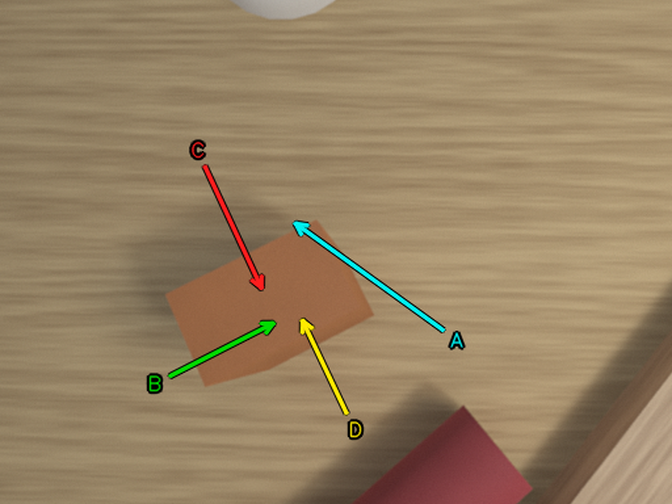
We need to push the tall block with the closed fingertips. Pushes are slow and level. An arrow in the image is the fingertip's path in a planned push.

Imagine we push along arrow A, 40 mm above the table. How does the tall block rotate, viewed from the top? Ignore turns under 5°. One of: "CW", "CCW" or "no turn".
CCW
